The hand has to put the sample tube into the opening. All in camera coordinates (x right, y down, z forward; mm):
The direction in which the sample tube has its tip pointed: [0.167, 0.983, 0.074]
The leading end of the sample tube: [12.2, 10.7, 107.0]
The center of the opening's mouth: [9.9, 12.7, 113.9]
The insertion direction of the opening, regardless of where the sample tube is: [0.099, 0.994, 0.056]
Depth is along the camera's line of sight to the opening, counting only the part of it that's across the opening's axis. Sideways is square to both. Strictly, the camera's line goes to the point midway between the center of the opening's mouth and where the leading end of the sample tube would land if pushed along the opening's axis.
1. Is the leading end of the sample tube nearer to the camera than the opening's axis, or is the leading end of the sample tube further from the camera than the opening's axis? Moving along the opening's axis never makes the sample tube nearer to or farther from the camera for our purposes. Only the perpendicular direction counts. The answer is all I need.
Nearer
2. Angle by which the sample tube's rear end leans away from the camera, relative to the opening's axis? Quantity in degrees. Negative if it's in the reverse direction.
-1
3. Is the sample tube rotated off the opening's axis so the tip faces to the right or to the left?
Right
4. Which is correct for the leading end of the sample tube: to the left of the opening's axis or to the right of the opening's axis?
Right
